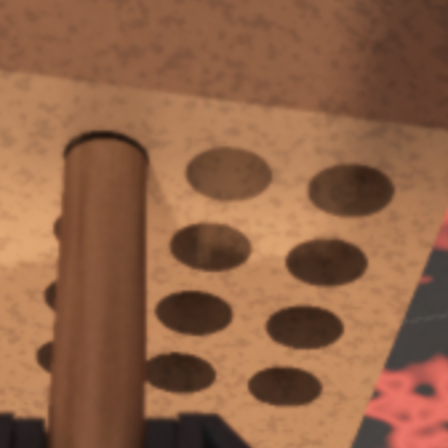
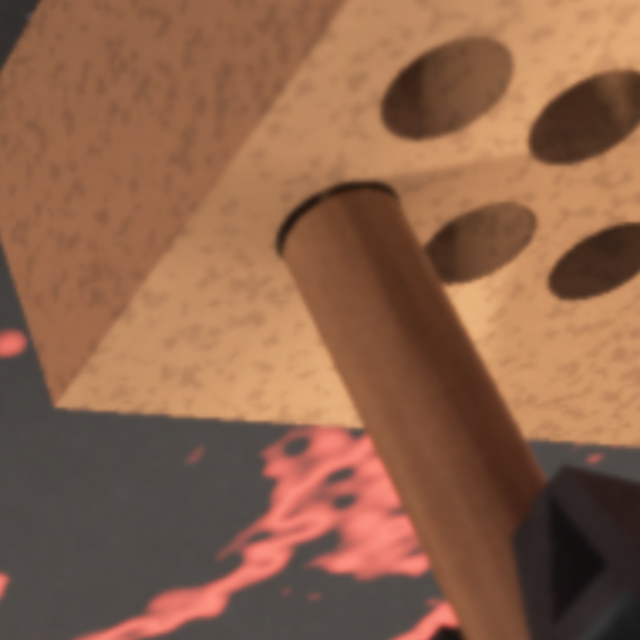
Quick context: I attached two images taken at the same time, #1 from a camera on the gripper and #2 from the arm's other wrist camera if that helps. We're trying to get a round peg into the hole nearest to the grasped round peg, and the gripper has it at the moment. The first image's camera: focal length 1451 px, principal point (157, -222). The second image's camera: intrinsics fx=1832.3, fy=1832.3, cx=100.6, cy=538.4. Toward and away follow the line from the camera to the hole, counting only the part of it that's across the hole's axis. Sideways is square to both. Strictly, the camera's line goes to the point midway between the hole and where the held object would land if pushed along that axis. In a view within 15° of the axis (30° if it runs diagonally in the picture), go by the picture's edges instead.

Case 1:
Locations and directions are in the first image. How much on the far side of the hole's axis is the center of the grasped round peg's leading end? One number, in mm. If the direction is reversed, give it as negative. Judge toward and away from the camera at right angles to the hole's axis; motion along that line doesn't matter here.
0.0
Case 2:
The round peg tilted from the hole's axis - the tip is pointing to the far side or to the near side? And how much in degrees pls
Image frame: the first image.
far side, 0.4 deg
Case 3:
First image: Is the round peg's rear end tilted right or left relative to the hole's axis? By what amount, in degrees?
right, 3.7 deg
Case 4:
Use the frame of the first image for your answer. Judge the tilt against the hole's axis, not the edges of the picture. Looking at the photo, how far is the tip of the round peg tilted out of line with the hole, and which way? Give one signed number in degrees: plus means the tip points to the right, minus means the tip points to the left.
-3.7°
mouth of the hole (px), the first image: (106, 158)
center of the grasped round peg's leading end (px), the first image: (105, 161)
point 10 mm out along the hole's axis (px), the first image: (95, 252)
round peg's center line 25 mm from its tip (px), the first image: (96, 422)
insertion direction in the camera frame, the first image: [0.07, -0.60, 0.79]
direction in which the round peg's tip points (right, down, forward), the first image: [0.00, -0.61, 0.80]
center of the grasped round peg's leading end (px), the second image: (339, 230)
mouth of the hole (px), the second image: (337, 225)
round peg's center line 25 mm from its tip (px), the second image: (508, 562)
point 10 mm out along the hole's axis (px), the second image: (394, 355)
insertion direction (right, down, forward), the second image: [-0.27, -0.84, 0.47]
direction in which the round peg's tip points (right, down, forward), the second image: [-0.29, -0.80, 0.52]
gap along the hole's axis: 0.4 mm
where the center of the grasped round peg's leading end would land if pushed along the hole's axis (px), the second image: (337, 225)
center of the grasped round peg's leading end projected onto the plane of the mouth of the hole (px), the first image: (106, 158)
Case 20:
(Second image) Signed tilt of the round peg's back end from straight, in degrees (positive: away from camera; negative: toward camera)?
-2.8°
